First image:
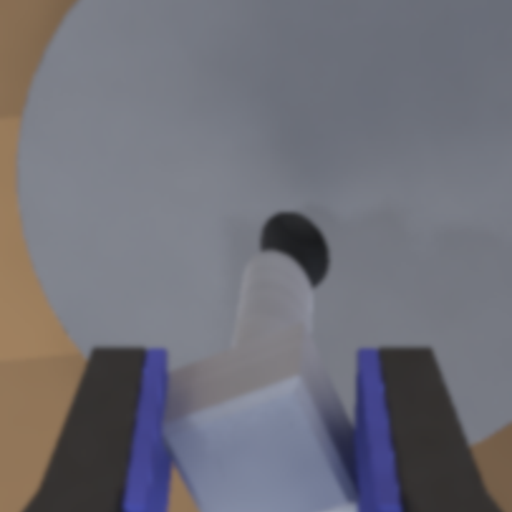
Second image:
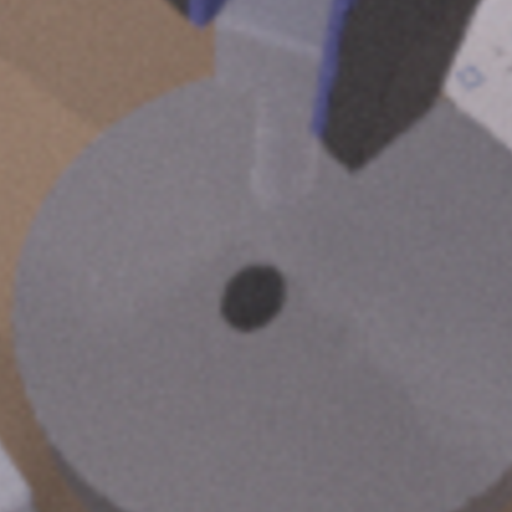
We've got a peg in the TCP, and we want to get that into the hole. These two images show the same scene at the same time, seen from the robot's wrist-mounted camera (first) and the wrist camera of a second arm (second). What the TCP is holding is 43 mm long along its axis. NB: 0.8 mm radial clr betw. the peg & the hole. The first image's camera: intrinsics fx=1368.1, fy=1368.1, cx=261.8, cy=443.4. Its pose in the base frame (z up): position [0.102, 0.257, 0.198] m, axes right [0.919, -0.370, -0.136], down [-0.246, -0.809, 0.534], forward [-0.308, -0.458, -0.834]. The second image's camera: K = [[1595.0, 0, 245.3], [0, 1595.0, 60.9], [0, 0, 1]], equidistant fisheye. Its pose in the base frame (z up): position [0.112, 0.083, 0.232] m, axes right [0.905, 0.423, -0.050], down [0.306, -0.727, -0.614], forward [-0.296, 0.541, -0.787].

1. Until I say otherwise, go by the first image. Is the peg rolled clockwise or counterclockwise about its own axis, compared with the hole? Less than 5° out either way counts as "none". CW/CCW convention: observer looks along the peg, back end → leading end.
none
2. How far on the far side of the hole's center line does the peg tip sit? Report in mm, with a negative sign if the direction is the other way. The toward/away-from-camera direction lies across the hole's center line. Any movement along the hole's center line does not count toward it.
-6.7
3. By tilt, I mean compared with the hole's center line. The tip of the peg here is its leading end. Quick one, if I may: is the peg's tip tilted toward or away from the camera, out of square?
Away
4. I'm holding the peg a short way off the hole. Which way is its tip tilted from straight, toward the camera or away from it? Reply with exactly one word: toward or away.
away
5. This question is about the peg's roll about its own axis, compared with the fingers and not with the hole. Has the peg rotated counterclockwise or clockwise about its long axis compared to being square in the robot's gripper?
counterclockwise
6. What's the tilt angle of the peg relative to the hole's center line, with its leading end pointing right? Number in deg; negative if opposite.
-4
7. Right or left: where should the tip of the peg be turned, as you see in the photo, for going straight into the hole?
right
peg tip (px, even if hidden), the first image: [278, 288]
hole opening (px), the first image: [294, 251]
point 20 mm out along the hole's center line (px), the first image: [277, 315]
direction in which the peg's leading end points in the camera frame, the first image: [0.06, -0.51, 0.86]
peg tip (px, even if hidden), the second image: [283, 182]
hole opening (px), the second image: [253, 296]
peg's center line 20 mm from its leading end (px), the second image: [291, 102]
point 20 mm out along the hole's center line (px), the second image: [247, 227]
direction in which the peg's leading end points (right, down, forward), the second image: [-0.03, 0.59, 0.81]
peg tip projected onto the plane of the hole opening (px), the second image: [288, 273]
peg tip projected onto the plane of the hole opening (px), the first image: [301, 208]
